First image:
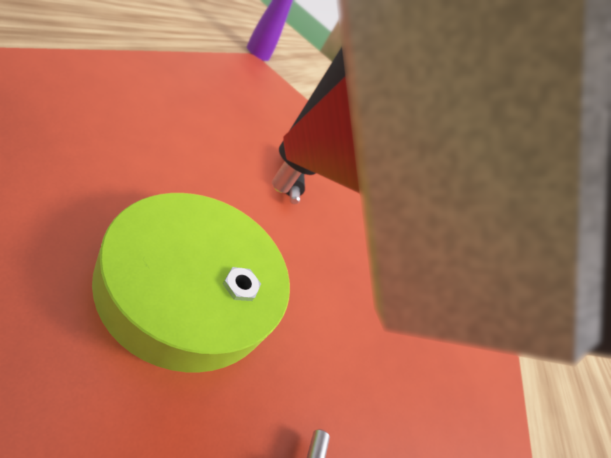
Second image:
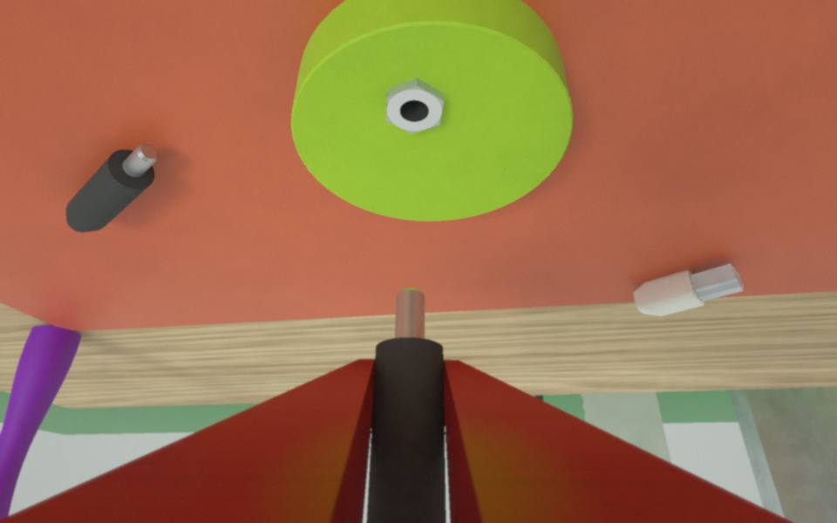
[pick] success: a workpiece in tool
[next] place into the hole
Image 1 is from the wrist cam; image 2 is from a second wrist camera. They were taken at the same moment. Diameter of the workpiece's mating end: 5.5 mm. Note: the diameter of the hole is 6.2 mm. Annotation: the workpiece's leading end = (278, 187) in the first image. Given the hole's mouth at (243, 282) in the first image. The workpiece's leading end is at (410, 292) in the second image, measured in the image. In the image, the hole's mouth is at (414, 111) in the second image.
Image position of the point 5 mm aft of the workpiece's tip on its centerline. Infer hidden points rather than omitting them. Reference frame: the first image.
(287, 175)
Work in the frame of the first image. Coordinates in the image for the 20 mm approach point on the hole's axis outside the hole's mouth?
(270, 247)
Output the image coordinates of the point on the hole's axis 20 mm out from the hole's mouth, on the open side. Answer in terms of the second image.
(412, 188)
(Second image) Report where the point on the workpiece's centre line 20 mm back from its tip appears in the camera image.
(408, 399)
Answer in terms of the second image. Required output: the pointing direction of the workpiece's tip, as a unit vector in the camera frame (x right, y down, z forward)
[0.01, -0.88, 0.47]
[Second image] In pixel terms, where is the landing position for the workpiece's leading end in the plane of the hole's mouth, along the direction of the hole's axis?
(413, 141)
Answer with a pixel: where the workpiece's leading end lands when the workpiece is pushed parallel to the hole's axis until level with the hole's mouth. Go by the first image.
(227, 262)
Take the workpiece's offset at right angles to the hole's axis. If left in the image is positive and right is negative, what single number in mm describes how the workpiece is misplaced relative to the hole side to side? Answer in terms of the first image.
+8.5 mm
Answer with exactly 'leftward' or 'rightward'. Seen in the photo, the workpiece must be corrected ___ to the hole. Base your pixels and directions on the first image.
rightward
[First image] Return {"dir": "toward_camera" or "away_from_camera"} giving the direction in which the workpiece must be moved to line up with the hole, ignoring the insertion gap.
{"dir": "toward_camera"}
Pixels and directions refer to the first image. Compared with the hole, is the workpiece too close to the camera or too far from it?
Too far
